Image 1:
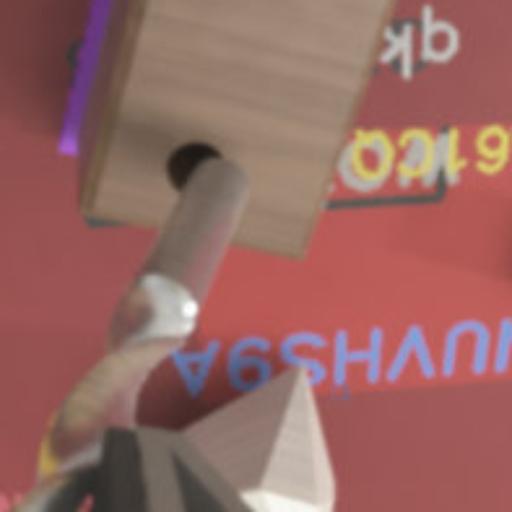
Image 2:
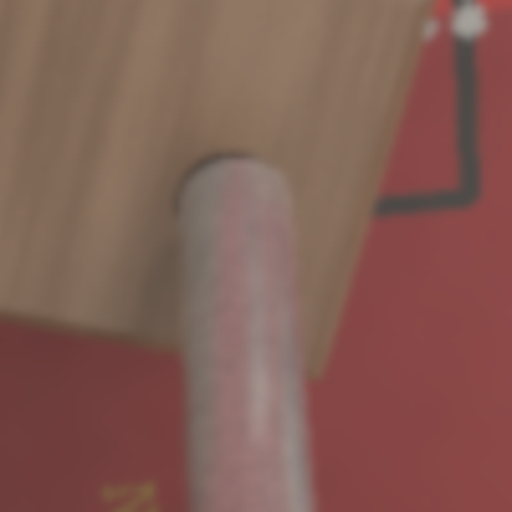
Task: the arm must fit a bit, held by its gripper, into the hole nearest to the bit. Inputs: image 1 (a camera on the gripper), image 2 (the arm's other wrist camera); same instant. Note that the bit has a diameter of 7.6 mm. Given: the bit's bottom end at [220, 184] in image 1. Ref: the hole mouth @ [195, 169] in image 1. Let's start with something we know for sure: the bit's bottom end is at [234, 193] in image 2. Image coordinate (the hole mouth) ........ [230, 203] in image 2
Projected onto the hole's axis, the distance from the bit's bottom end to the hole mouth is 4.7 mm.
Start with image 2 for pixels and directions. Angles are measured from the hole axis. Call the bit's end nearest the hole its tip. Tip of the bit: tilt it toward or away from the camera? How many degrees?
Away, 17°

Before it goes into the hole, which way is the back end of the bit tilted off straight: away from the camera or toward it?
The back end is tilted 17° away from the camera.

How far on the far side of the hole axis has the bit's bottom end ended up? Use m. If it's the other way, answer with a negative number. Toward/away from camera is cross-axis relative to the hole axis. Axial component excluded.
-0.003

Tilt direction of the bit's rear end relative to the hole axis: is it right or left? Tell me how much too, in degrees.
Left, 6 degrees

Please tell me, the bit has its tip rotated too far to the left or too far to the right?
Too far to the right.

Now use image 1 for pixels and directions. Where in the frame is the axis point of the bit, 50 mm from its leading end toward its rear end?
[115, 394]

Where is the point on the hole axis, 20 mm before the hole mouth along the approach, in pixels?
[213, 242]

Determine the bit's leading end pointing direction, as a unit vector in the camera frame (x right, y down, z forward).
[0.34, -0.54, 0.77]

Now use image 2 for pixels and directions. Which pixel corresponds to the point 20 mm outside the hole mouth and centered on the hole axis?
[257, 328]

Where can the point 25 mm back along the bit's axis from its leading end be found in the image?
[247, 463]

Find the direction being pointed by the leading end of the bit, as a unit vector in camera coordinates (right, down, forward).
[-0.05, -0.68, 0.74]

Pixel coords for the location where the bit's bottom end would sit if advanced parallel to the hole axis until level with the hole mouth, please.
[229, 168]

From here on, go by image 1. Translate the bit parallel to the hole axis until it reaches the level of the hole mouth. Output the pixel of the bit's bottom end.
[216, 168]
